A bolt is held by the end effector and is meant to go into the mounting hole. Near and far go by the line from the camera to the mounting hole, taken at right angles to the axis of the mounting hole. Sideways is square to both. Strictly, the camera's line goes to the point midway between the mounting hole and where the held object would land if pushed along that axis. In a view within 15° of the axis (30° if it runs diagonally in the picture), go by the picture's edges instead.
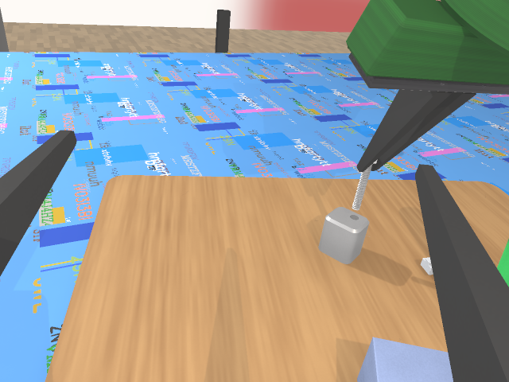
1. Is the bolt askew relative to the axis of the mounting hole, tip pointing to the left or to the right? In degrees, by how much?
0.3° left

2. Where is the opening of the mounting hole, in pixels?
(354, 217)

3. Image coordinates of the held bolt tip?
(355, 208)

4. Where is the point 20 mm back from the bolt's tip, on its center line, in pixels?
(362, 184)

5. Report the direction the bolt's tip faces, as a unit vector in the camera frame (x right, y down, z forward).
[-0.14, 0.89, 0.43]

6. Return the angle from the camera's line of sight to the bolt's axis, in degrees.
65.0

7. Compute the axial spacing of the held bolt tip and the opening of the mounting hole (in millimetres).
9.3

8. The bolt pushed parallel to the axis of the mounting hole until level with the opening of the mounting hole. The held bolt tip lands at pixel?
(352, 218)

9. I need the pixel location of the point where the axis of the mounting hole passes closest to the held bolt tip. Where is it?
(357, 207)

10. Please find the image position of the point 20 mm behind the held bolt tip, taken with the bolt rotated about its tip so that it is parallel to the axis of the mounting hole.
(362, 185)

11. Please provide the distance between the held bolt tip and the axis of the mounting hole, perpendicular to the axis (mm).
2.8
